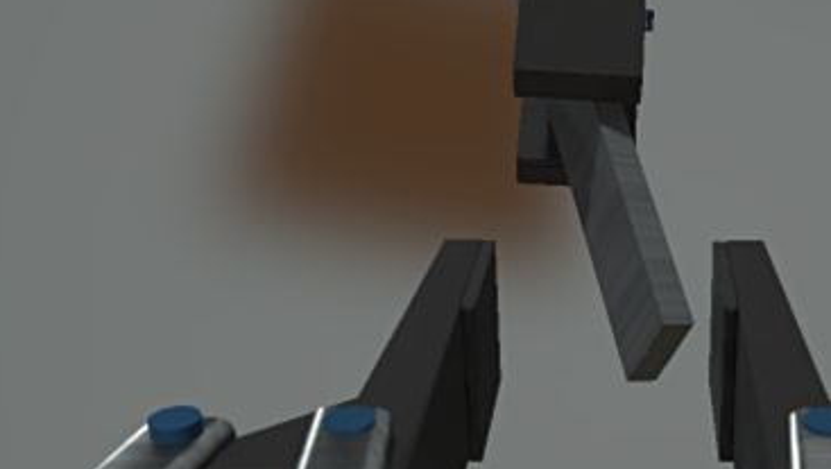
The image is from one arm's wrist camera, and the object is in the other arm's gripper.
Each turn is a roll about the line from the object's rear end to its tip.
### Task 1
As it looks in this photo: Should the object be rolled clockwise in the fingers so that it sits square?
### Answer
No
